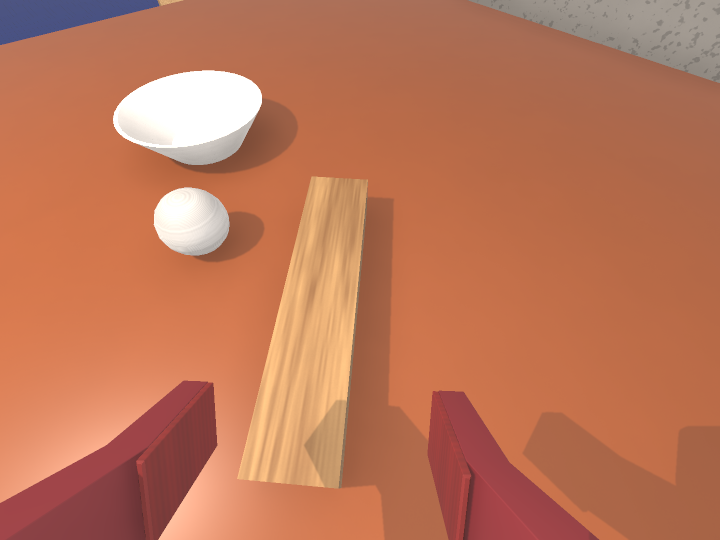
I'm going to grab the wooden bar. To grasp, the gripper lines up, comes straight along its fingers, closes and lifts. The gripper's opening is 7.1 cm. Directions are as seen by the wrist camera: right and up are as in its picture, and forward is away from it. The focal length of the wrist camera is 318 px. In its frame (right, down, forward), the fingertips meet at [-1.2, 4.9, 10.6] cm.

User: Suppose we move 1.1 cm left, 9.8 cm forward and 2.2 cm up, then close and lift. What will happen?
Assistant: It's held firmly, and lifts cleanly.

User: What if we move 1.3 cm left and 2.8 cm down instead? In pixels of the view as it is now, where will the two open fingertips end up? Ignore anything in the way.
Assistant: [176, 498] and [389, 507]

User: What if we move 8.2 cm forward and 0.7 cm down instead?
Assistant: [278, 363] and [399, 367]
